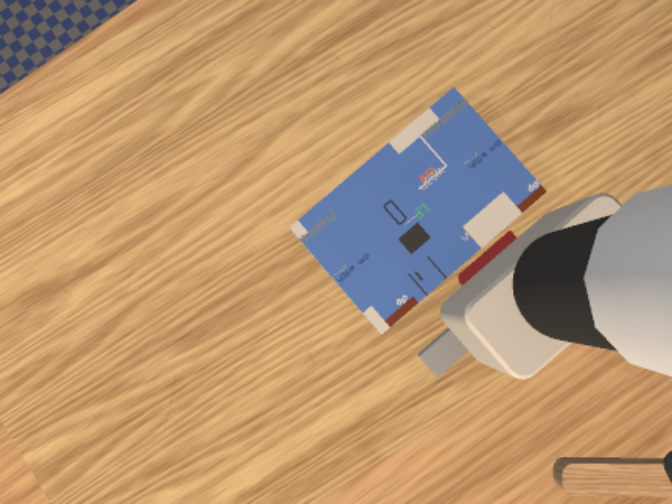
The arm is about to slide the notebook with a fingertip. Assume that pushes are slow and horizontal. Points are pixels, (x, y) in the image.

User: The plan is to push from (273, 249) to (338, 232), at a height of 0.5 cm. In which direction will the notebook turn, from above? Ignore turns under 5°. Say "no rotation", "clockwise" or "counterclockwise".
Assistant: no rotation
